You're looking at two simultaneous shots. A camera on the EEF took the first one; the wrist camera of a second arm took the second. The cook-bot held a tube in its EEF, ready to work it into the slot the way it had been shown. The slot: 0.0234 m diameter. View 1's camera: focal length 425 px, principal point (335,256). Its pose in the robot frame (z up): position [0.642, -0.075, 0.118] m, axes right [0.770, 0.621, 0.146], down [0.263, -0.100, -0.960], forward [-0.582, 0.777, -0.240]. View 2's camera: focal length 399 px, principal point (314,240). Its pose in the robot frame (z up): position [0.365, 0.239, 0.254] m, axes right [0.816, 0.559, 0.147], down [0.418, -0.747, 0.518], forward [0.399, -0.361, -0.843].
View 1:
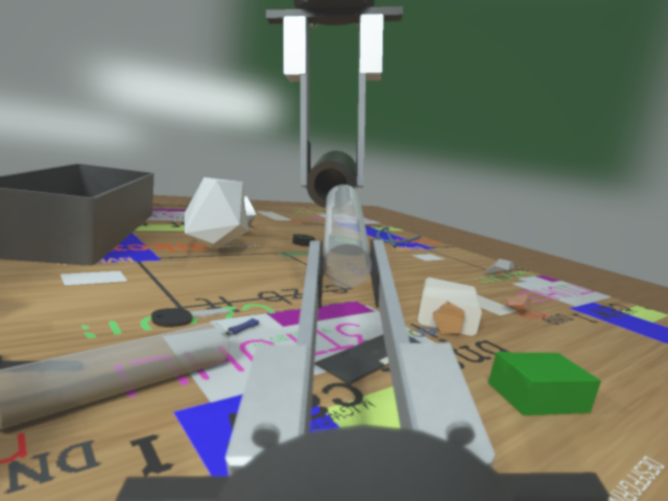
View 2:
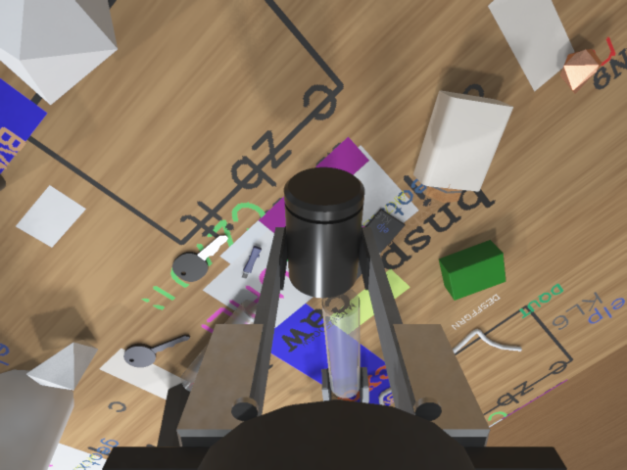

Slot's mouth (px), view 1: (330,185)
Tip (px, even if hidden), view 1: (343,200)
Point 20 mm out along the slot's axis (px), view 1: (327,191)
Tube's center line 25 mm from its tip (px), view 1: (344,213)
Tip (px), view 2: (340,300)
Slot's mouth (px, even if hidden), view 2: (322,273)
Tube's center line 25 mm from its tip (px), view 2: (342,327)
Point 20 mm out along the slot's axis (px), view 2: (322,300)
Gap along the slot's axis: 25.9 mm
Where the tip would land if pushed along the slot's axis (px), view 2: (342,266)
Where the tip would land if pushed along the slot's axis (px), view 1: (345,192)

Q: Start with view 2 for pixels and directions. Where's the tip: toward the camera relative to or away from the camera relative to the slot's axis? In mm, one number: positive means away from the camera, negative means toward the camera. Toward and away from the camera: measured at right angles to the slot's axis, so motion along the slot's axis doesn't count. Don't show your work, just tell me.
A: +5.4

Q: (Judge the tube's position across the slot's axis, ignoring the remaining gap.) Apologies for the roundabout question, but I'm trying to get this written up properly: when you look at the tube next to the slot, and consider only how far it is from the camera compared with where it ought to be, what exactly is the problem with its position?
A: It's too far from the camera

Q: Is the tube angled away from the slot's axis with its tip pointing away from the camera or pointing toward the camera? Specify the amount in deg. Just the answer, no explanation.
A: 4° toward

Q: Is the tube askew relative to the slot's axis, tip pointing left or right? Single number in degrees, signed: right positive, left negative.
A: -4

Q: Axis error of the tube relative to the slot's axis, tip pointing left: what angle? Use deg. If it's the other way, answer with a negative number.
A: +4
